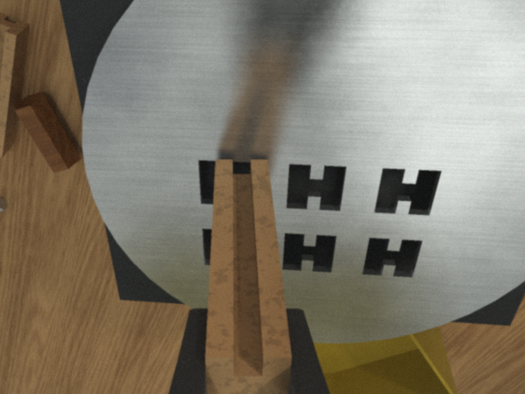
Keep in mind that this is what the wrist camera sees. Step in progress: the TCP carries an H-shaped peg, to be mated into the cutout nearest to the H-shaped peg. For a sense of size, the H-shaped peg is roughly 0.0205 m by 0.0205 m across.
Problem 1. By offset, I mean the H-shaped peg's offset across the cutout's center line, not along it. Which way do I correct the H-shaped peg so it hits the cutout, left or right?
left
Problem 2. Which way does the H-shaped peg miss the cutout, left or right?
right
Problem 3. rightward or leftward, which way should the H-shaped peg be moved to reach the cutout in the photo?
leftward
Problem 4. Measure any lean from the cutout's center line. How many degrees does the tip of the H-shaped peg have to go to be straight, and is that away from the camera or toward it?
5°, toward the camera
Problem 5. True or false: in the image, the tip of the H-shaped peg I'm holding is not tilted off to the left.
False
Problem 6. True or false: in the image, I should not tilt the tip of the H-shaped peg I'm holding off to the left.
True
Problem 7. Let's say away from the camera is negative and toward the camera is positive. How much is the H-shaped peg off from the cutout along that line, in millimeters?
+4.7 mm
